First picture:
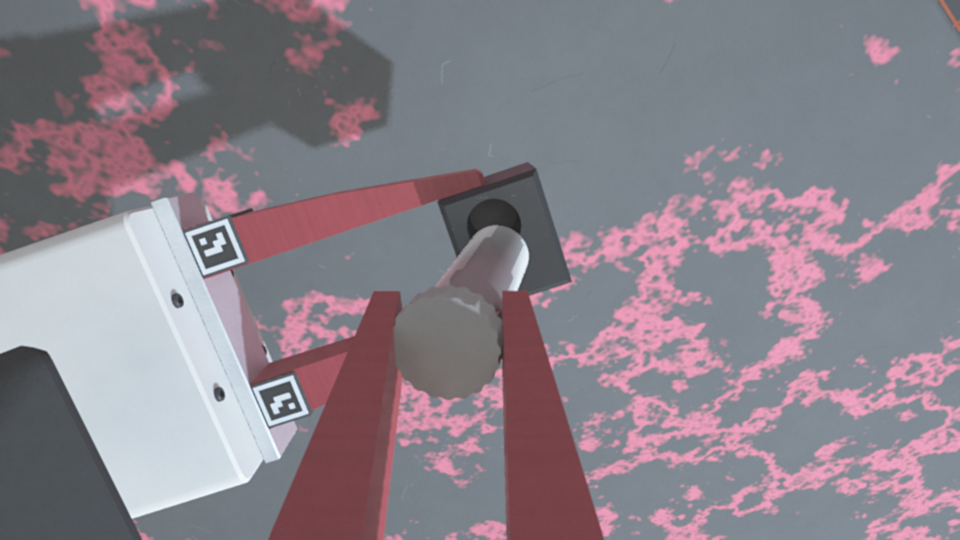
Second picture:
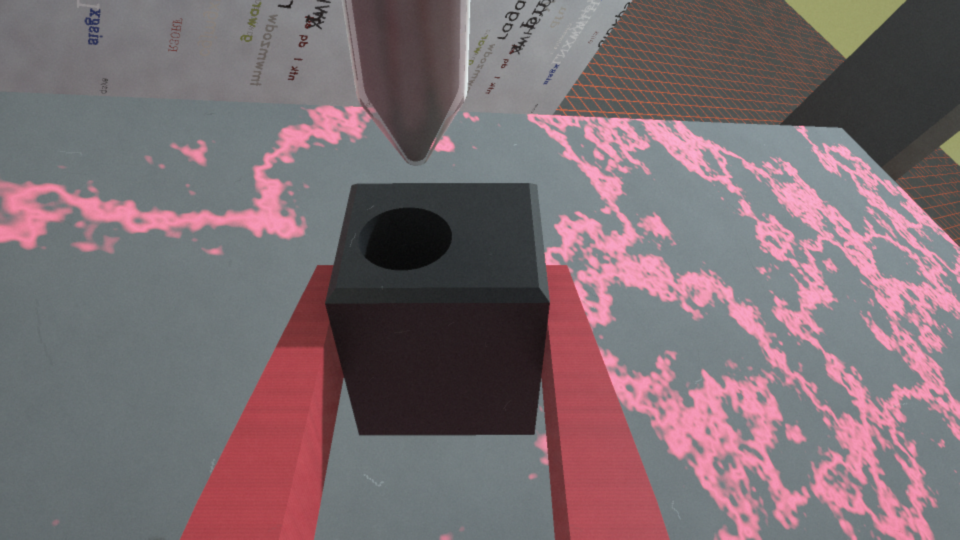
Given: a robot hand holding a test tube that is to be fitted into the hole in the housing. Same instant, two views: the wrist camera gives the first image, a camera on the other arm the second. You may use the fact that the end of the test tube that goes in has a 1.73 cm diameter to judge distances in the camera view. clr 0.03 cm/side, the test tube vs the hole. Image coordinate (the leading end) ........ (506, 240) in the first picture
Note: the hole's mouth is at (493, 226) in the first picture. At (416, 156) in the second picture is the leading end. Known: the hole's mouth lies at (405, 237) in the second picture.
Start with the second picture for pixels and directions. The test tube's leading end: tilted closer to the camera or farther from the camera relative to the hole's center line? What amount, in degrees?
12° farther

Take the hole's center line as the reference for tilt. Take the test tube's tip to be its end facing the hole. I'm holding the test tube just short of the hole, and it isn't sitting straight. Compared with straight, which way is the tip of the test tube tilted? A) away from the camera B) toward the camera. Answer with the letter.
A

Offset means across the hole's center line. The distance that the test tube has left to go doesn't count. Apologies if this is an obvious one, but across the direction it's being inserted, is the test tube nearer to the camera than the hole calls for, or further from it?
further

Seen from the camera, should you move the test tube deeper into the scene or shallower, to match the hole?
Shallower

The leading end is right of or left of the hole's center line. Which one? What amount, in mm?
3.4 mm right

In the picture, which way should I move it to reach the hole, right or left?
left

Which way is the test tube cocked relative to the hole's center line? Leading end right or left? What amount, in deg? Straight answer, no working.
1° left
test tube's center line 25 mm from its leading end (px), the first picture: (491, 265)
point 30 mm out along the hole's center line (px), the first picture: (495, 241)
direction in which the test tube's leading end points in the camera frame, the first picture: [0.19, -0.31, 0.93]
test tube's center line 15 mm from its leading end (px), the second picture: (412, 89)
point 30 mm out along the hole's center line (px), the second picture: (389, 96)
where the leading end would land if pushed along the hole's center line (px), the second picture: (422, 228)
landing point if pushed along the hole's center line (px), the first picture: (504, 232)

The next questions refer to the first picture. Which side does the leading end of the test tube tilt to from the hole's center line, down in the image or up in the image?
up

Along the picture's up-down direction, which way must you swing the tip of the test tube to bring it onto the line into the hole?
Downward
